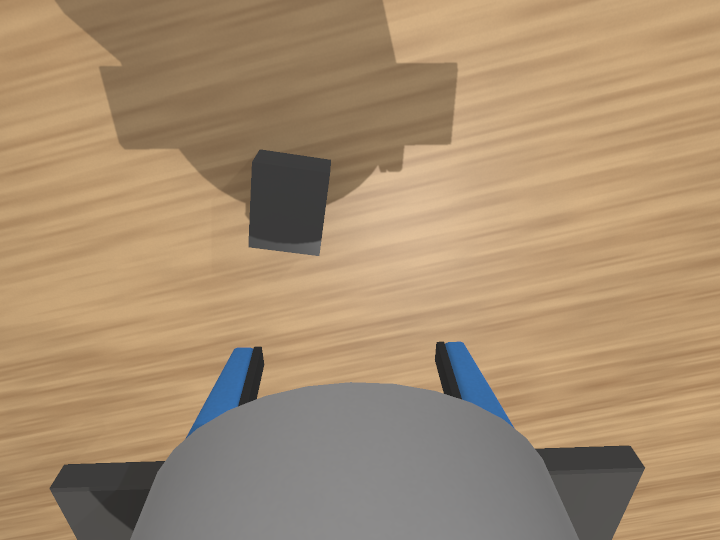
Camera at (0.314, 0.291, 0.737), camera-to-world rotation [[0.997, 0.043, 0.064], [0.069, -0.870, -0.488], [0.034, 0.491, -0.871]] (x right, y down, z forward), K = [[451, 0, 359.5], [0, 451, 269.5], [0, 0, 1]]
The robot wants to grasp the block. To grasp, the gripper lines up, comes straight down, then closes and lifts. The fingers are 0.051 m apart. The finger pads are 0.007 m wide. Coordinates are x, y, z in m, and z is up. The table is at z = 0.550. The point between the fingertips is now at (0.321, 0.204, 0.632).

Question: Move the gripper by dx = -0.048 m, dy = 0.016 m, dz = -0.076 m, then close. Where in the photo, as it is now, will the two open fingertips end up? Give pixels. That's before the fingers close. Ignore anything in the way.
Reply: (173, 202) and (295, 200)

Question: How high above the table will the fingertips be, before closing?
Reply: 0.006 m

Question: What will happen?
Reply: A finger hits the block on the way in.

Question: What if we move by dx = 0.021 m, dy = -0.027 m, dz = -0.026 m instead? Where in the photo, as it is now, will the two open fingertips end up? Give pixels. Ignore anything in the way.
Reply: (333, 367) and (468, 363)

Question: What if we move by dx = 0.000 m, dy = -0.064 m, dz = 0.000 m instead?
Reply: (269, 490) and (409, 485)
